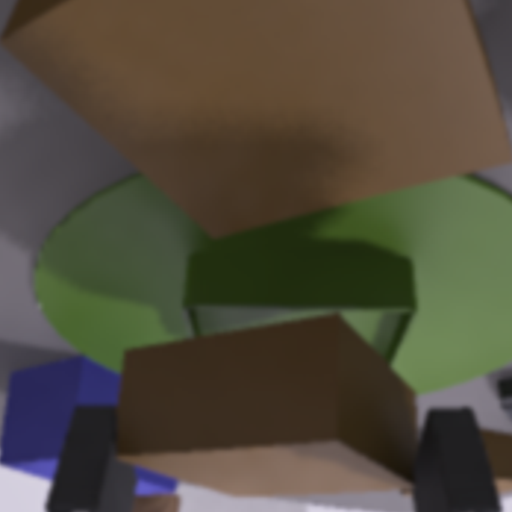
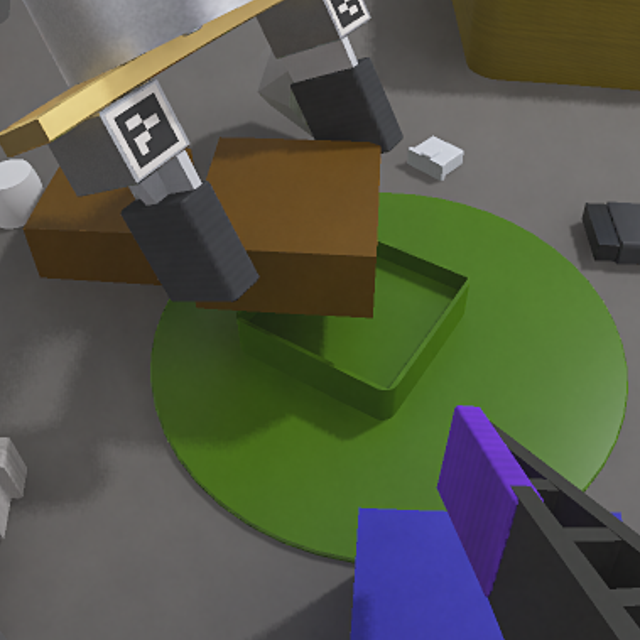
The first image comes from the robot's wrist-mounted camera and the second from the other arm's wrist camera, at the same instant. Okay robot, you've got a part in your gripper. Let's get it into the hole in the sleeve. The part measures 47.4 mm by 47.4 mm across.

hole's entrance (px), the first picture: [297, 354]
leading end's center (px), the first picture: [279, 372]
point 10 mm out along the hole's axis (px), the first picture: [297, 392]
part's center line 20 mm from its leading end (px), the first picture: [275, 463]
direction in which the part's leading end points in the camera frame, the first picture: [0.04, -0.92, 0.38]
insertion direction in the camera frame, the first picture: [0.01, -0.92, 0.40]
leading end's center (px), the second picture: [293, 251]
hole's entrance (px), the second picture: [356, 296]
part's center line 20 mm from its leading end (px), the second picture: [290, 198]
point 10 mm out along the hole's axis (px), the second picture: [356, 271]
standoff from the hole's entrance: 12.2 mm
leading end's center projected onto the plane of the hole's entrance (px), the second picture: [294, 282]
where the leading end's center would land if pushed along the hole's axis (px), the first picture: [280, 321]

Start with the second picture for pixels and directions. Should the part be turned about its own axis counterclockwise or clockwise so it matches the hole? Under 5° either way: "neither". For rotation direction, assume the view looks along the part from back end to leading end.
clockwise

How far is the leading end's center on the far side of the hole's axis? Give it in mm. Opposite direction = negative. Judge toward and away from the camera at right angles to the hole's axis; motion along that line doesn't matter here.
6.5

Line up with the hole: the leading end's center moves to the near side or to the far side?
near side

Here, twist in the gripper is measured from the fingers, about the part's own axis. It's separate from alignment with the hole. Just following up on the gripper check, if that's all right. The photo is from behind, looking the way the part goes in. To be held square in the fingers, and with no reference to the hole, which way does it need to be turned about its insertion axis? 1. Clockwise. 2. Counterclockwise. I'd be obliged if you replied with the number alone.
1

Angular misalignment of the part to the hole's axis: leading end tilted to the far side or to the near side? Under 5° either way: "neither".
neither

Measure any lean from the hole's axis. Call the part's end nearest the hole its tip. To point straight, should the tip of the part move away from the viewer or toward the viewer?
toward

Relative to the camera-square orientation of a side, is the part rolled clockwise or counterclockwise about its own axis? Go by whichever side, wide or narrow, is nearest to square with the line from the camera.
clockwise

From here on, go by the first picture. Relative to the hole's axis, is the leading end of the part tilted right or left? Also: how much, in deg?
right, 1.6°
